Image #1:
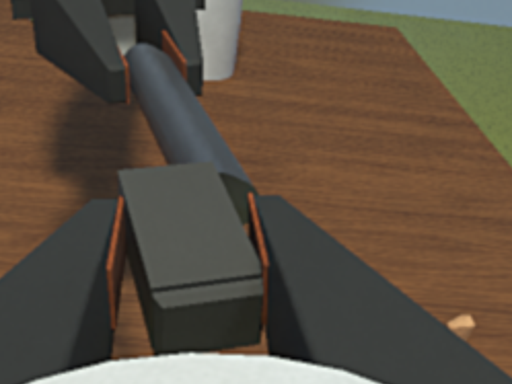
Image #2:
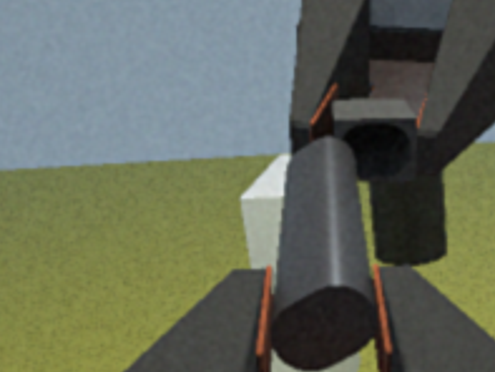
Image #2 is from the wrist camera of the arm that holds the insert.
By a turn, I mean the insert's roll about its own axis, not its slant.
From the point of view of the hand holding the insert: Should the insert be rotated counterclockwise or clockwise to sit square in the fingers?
Clockwise
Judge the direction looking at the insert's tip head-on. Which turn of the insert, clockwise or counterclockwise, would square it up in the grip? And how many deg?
31 deg counterclockwise
